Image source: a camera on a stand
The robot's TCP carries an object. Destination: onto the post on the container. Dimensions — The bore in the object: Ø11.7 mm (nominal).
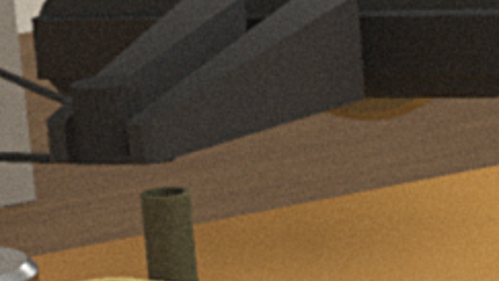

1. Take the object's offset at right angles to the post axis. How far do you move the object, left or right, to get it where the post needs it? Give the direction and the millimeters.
10.5 mm right
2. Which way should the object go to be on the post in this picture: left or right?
right
